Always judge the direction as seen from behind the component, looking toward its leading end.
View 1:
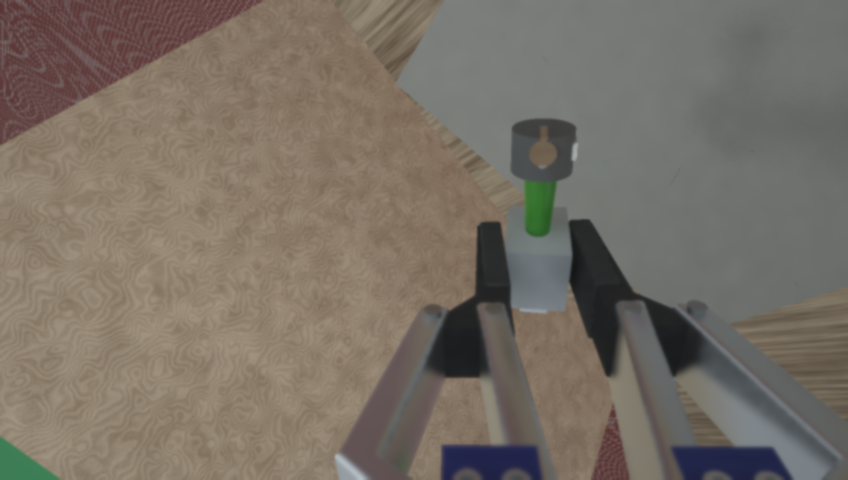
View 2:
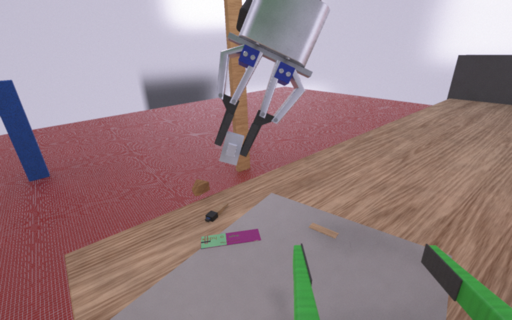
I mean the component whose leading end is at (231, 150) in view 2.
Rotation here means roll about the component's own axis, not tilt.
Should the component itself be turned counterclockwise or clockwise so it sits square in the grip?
Counterclockwise
